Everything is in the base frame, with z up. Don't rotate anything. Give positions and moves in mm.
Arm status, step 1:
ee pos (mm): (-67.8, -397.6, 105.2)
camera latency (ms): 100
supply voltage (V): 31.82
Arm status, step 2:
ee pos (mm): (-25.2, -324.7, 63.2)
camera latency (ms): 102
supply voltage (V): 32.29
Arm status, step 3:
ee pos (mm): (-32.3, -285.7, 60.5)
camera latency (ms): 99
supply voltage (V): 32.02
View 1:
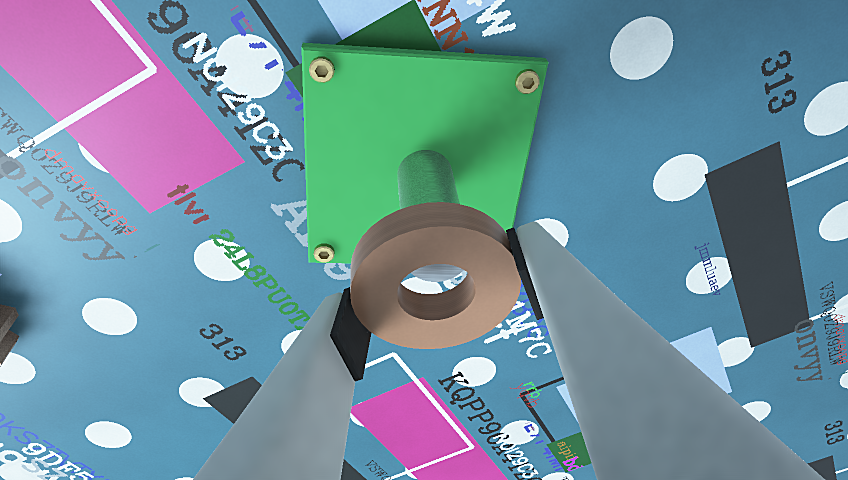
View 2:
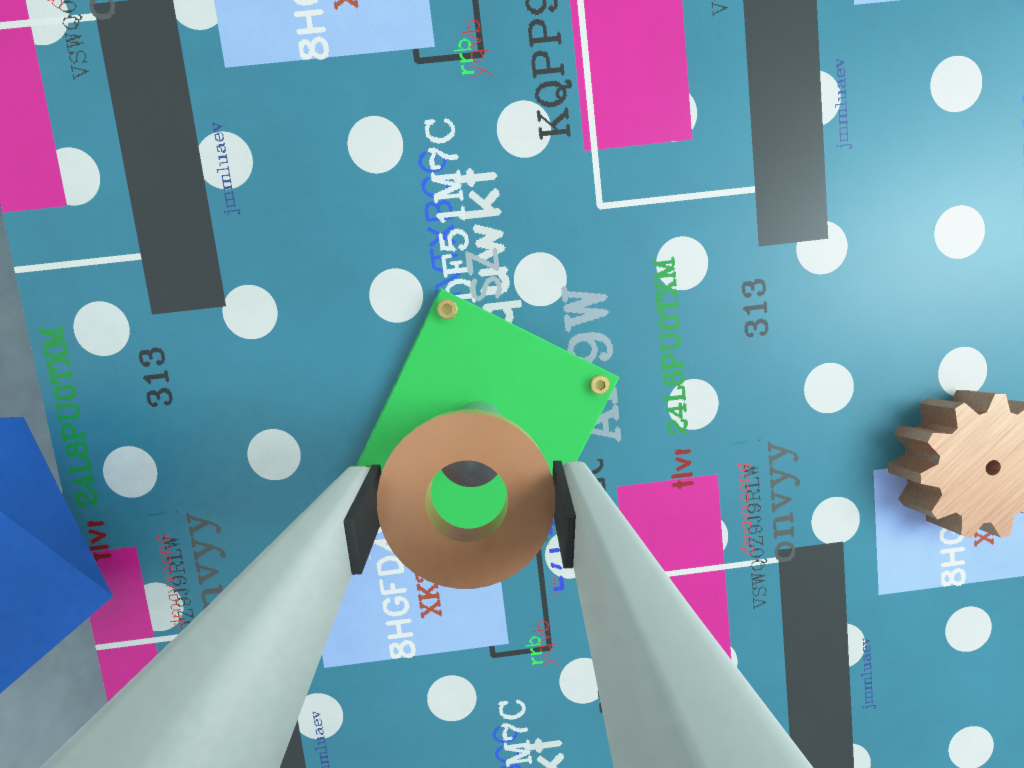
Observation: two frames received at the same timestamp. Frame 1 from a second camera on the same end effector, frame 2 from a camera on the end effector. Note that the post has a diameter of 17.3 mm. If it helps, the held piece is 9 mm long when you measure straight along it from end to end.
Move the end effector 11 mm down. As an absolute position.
(-32.3, -285.7, 49.5)
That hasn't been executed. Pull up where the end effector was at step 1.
(-67.8, -397.6, 105.2)
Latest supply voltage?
32.02 V
